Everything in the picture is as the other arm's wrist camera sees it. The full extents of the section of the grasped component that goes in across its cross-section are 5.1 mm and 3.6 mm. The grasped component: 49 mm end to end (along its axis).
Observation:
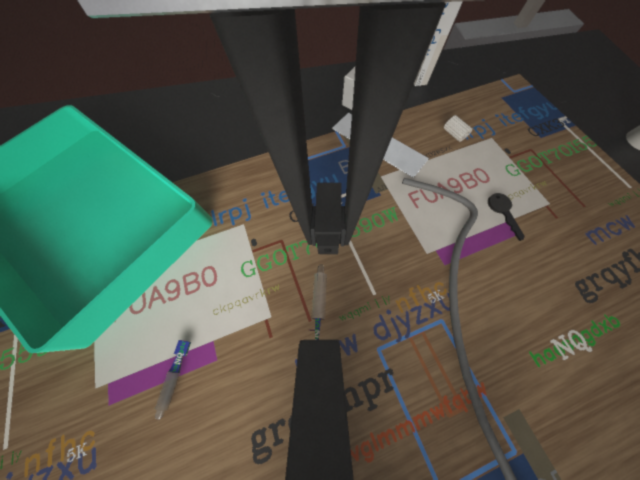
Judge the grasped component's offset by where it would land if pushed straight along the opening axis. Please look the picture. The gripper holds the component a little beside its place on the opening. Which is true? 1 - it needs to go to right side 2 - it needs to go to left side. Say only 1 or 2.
1
